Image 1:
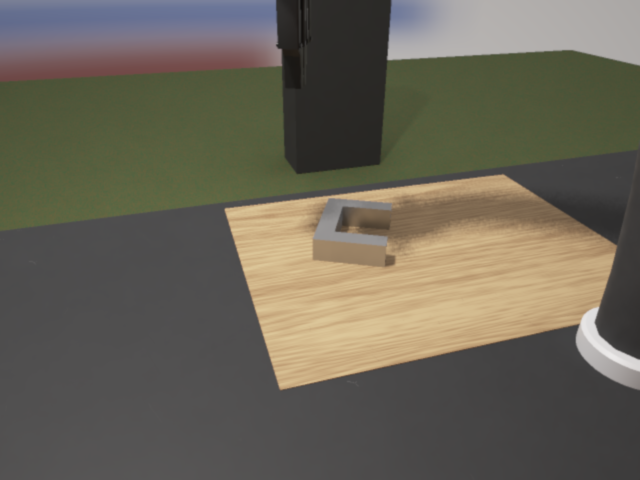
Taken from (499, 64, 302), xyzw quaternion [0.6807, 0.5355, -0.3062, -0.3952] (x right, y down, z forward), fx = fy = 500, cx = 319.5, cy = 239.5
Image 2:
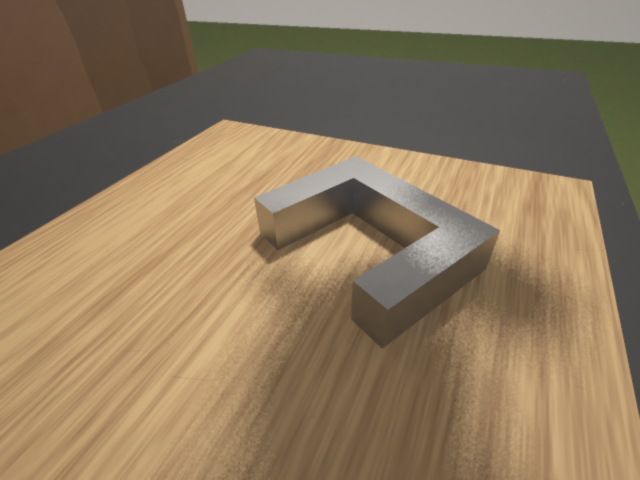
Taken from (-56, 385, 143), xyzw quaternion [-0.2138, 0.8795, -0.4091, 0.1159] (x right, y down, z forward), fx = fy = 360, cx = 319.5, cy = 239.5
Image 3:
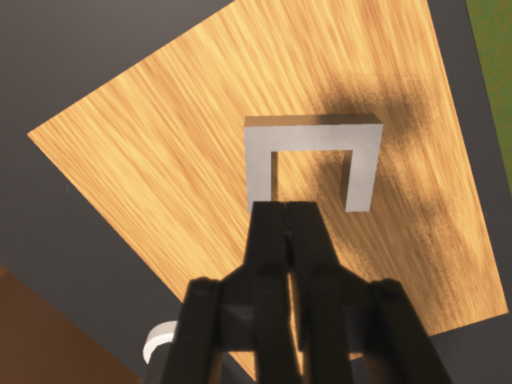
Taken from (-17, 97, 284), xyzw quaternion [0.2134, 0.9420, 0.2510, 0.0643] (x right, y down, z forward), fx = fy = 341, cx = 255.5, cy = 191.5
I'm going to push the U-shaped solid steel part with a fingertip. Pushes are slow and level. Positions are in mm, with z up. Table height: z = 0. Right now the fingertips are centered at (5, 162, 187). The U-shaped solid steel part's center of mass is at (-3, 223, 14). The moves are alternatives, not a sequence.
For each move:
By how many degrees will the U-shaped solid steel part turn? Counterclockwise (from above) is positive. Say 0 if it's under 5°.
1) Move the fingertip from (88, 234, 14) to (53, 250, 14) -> 12
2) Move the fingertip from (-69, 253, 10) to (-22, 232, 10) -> 0
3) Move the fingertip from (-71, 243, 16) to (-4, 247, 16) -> -15
